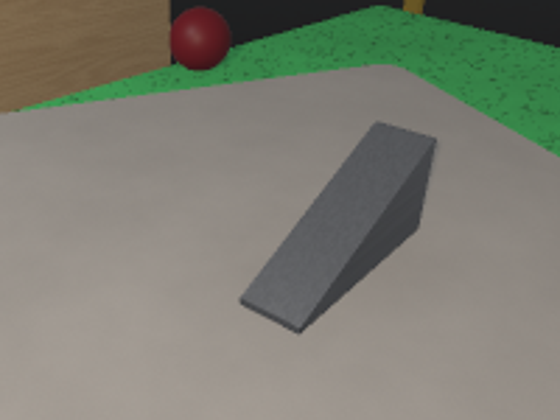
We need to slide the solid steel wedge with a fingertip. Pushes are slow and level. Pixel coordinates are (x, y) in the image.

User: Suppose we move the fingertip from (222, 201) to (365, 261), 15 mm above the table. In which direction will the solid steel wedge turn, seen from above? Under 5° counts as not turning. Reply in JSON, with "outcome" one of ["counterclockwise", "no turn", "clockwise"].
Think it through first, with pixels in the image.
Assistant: In the image, it goes mostly right.
The center of mass is at (356, 219).
The push's line passes below the center of mass.
Pushing right, below the center of mass, turns it counterclockwise.
Answer: {"outcome": "counterclockwise"}
